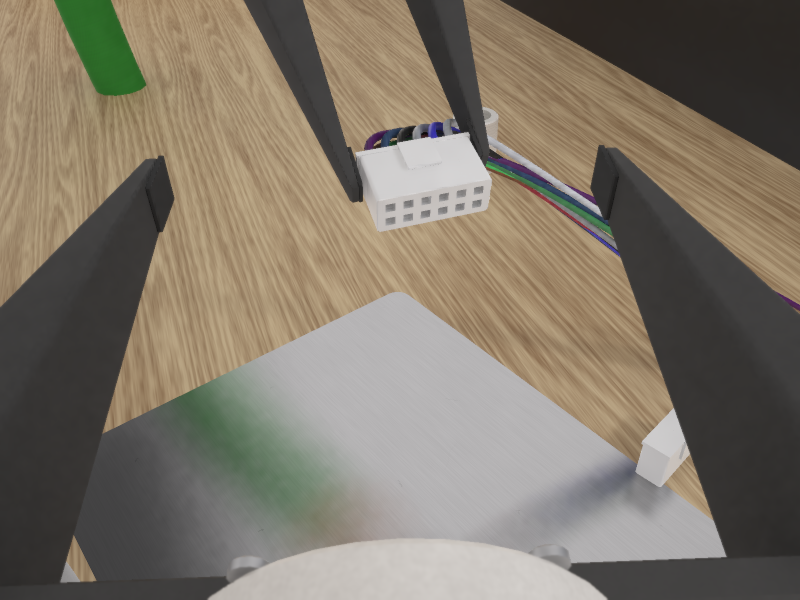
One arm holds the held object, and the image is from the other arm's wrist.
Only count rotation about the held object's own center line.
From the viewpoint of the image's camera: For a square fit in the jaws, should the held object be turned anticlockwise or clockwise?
Anticlockwise
